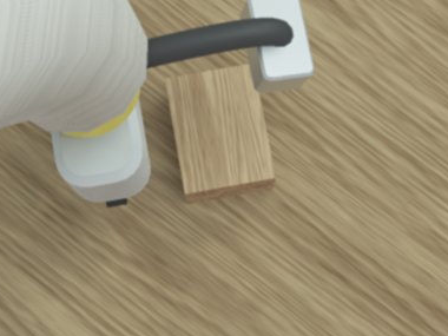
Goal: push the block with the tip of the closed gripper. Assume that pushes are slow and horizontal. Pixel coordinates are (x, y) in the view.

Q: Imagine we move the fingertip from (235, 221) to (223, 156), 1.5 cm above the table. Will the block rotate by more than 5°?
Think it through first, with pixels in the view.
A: In the view, it goes mostly up.
The center of mass is at (220, 134).
The push's line passes through the center of mass.
Pushing up, through the center of mass, slides it with almost no turn.
Answer: No.
